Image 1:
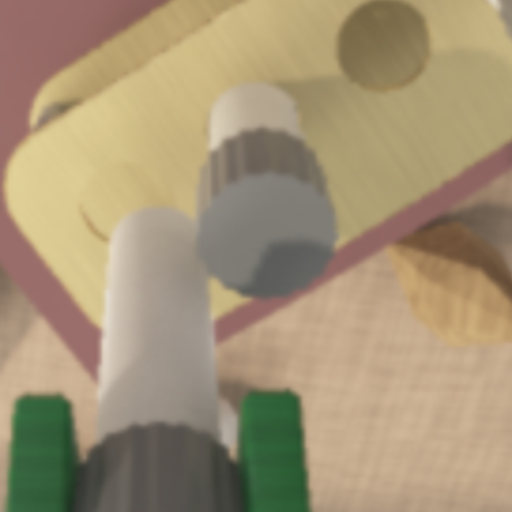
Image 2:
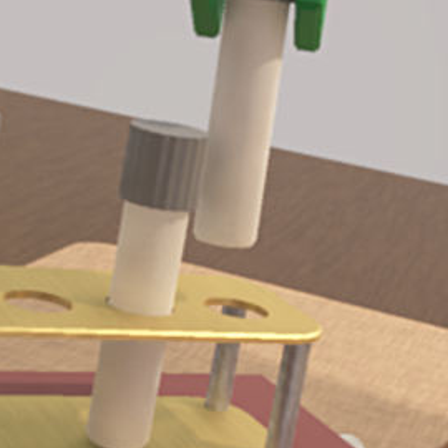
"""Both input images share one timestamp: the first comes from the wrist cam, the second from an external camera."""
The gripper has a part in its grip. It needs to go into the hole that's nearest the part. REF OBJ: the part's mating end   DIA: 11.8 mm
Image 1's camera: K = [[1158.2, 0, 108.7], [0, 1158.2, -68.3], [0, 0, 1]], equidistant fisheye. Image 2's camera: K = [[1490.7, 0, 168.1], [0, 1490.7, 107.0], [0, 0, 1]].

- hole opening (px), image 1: (127, 205)
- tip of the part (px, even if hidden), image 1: (157, 244)
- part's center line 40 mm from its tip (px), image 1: (158, 446)
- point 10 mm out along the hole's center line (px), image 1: (122, 237)
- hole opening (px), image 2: (235, 308)
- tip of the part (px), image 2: (223, 241)
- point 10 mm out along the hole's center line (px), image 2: (245, 257)
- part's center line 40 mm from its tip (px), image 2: (254, 28)
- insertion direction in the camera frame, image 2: [-0.17, 0.97, 0.15]
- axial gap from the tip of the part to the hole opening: 12 mm
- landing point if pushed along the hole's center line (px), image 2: (212, 303)
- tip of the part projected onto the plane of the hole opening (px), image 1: (161, 204)
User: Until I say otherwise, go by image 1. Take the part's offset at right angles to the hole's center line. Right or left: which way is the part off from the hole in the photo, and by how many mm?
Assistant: Right, 4 mm
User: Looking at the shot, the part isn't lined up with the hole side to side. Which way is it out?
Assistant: Right
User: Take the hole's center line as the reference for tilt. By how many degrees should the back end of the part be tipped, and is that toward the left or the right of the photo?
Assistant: 3°, toward the left.
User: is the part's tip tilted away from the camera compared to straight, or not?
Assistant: no
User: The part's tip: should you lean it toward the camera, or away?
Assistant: away
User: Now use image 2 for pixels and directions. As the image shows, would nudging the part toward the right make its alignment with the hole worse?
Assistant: No
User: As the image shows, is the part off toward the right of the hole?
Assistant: No
